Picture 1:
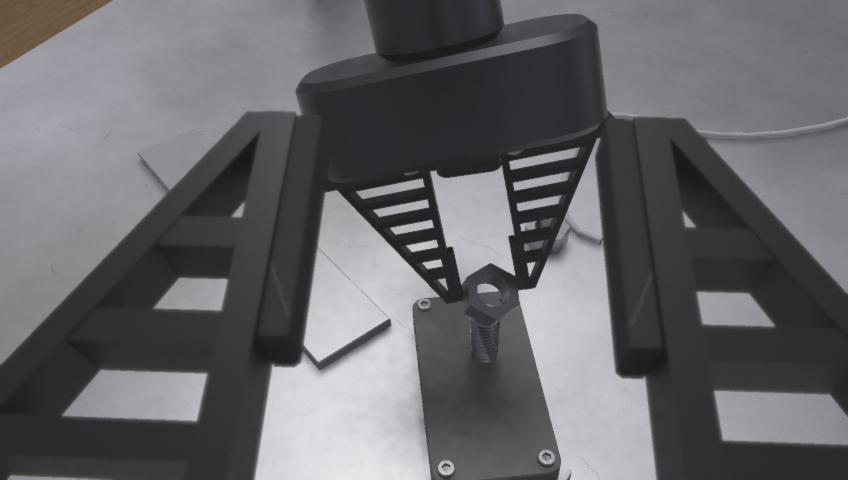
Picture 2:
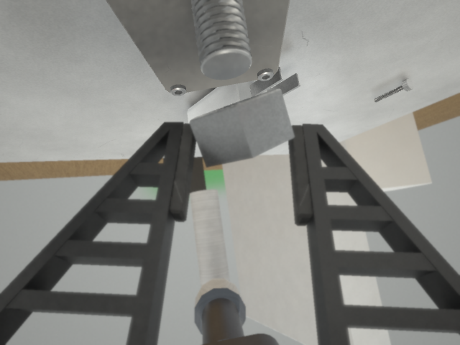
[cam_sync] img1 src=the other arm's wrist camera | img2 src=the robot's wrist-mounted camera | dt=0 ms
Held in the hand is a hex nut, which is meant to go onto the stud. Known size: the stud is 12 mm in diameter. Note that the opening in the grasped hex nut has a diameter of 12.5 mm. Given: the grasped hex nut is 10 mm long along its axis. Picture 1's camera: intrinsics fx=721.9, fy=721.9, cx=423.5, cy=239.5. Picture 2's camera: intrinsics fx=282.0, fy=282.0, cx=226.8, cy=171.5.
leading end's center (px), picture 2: (233, 104)
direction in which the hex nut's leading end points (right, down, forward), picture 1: [-0.18, 0.38, 0.91]
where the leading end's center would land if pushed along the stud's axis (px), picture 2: (227, 66)
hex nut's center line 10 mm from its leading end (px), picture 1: (493, 290)

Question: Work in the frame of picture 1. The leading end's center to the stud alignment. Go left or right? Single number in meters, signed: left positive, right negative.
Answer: 0.000
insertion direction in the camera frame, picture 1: [0.03, 0.72, 0.69]

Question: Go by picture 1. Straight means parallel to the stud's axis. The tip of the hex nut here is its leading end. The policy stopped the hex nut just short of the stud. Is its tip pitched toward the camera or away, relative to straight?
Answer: Its tip is pitched away from the camera.

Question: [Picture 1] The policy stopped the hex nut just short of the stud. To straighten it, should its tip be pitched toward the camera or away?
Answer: Its tip should be pitched toward the camera.

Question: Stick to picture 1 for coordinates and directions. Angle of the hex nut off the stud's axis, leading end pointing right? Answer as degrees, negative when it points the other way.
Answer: -14

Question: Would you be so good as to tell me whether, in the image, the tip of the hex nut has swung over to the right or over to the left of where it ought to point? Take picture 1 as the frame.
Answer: It has swung 14° over to the left.
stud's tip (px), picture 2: (226, 67)
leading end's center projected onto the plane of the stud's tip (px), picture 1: (485, 314)
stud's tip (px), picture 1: (485, 314)
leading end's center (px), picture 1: (486, 299)
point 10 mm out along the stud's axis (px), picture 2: (233, 109)
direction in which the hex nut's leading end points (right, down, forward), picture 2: [-0.33, -0.91, -0.24]
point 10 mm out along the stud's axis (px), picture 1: (486, 297)
